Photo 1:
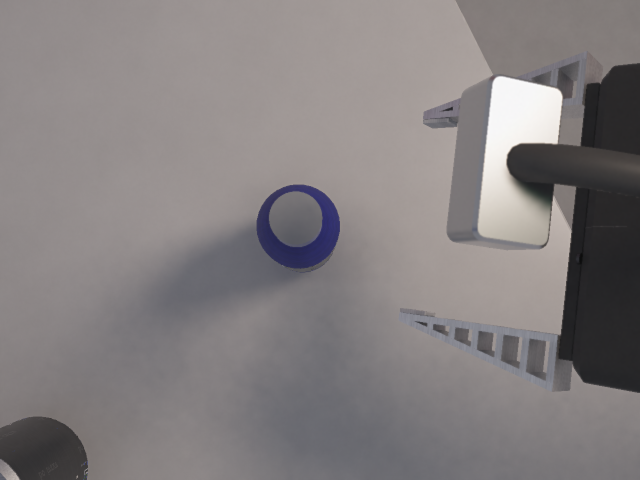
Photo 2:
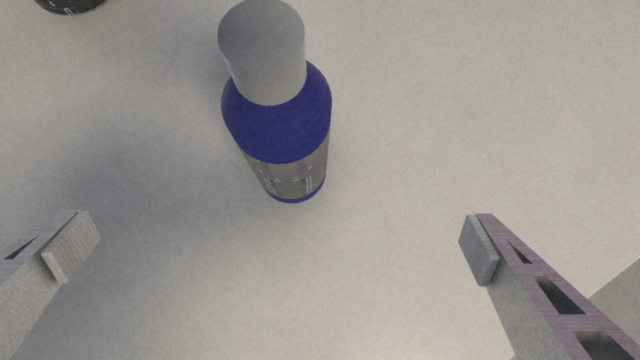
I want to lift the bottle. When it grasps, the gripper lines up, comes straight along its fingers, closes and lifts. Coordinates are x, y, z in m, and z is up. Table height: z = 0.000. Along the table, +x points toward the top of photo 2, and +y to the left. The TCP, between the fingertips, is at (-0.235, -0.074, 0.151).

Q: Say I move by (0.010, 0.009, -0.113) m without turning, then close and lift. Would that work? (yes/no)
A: no

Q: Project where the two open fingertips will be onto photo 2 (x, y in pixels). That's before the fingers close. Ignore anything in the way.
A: (202, 236) and (366, 238)

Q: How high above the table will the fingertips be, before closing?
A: 0.038 m

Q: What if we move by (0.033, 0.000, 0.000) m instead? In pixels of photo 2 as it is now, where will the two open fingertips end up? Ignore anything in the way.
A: (116, 108) and (448, 112)
